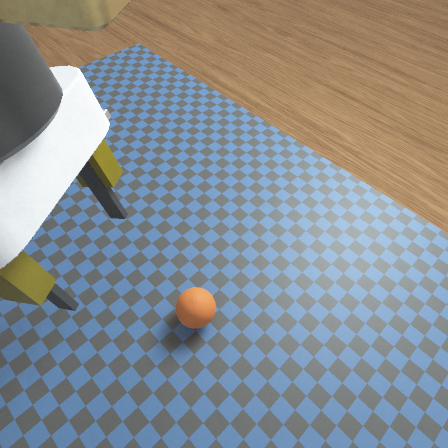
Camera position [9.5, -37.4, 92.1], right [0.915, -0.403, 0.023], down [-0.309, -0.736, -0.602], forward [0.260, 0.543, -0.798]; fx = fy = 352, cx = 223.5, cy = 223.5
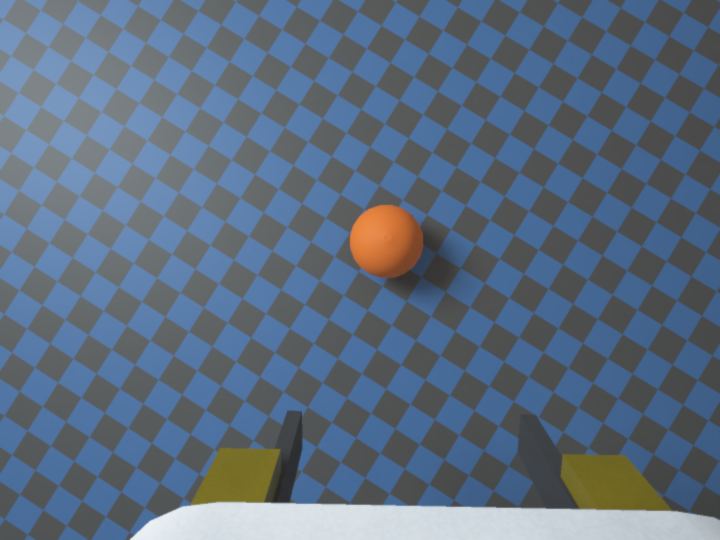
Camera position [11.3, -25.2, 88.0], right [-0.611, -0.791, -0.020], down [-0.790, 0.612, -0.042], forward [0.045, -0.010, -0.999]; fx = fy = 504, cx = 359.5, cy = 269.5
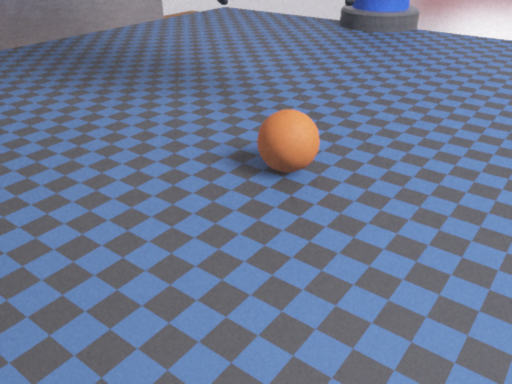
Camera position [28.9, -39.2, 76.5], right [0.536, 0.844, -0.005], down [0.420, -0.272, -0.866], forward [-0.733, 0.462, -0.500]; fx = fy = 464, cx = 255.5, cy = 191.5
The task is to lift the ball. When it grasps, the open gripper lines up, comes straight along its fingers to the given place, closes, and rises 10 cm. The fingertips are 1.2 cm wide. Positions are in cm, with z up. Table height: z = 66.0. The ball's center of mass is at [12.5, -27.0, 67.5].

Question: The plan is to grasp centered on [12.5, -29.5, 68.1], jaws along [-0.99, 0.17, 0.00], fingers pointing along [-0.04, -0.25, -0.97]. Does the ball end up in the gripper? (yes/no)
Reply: no
